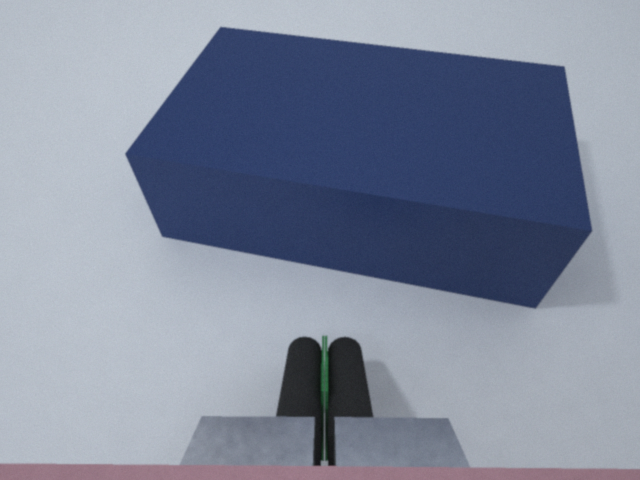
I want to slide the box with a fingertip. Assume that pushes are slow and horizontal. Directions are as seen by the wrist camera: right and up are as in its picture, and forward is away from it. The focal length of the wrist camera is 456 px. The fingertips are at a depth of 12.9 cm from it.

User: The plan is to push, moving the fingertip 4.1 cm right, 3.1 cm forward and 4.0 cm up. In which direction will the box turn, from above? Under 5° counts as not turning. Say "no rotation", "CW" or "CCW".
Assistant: CCW

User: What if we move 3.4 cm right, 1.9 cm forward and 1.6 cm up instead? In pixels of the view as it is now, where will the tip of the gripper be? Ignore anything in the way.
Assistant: (429, 299)

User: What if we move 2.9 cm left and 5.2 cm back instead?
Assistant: (154, 447)
